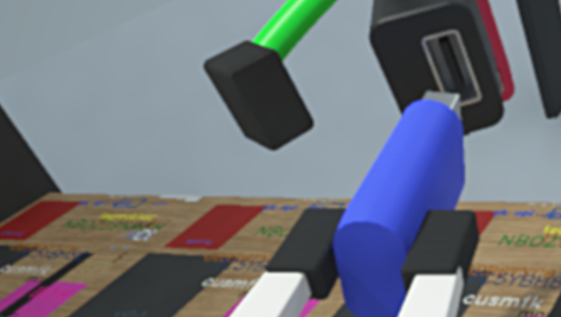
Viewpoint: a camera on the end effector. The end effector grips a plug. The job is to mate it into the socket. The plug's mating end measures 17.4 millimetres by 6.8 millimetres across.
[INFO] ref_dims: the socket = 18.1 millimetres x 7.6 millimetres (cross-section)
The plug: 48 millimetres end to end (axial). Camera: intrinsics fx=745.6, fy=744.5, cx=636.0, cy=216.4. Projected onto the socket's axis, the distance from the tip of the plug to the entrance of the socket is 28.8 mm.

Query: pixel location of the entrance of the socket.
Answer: (452, 70)
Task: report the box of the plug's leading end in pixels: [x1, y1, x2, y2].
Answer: [426, 90, 463, 165]
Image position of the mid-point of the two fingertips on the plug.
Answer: (393, 224)
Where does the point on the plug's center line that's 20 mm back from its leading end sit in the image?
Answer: (420, 180)
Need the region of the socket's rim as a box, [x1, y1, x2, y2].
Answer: [424, 31, 479, 106]
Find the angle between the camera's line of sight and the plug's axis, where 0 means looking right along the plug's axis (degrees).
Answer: 33
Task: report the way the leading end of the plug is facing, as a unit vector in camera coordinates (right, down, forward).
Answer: [0.03, -0.58, 0.81]
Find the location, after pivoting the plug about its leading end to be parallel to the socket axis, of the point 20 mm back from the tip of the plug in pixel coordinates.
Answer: (448, 180)
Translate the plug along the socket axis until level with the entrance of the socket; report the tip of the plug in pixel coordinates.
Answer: (441, 71)
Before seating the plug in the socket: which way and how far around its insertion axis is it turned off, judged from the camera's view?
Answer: clockwise 16°
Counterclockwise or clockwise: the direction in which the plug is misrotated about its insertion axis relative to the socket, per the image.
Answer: clockwise
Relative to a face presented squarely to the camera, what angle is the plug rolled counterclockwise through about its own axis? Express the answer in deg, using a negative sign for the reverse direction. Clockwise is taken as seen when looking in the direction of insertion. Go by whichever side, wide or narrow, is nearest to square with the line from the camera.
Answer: 25
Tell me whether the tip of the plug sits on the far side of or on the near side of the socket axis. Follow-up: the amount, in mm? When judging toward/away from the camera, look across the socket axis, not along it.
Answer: 0 mm
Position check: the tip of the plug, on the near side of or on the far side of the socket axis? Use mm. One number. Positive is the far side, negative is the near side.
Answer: 0
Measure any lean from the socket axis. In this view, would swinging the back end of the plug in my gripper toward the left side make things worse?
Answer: Yes
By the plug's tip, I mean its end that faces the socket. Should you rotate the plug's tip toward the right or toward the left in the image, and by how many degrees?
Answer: Toward the left, 15°
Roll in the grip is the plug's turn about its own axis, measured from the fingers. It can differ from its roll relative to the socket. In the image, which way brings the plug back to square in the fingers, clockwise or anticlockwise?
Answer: anticlockwise
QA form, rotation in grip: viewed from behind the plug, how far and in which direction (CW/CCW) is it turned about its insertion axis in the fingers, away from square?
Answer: 5° CW
